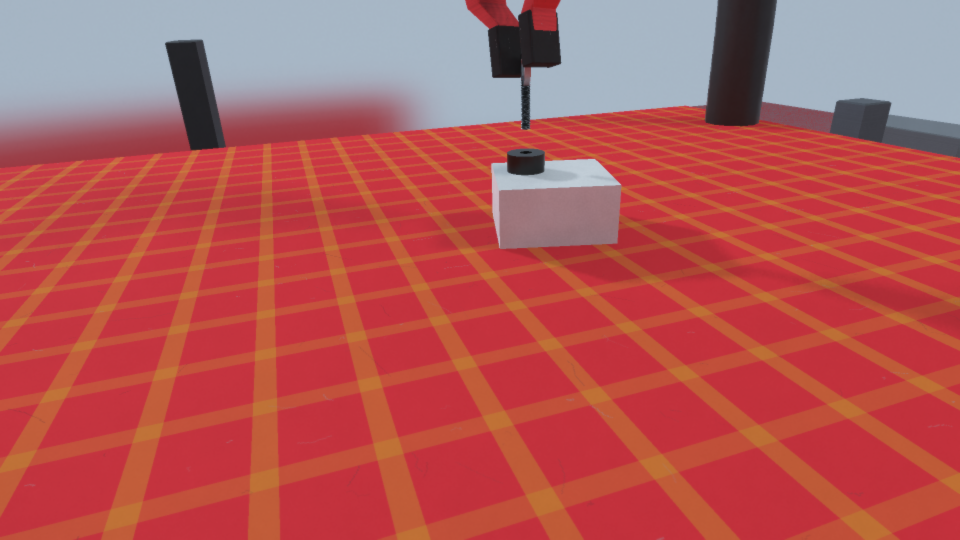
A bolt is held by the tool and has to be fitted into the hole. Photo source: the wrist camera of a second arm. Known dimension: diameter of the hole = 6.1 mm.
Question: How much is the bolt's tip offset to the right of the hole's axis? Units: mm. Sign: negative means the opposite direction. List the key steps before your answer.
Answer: Bottom at [525, 129], hole at [525, 152]
Gap along the axis ≈ 9.6 mm
Pushed straight in, it lands at [525, 147]
Its miss has a component of 0.2 px to the left
Scale that way ≈ 1.97 px/mm
Offset = 0.2 / 1.97 = 0.1 mm
Final answer: -0.1
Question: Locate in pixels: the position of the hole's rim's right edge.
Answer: [532, 152]
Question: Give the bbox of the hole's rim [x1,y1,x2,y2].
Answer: [519, 151, 532, 153]
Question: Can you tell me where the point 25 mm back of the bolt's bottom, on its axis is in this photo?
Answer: [525, 77]
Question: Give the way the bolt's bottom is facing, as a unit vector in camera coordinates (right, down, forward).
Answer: [0.03, 0.91, 0.40]
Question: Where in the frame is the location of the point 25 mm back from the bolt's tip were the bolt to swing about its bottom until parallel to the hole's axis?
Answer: [525, 77]
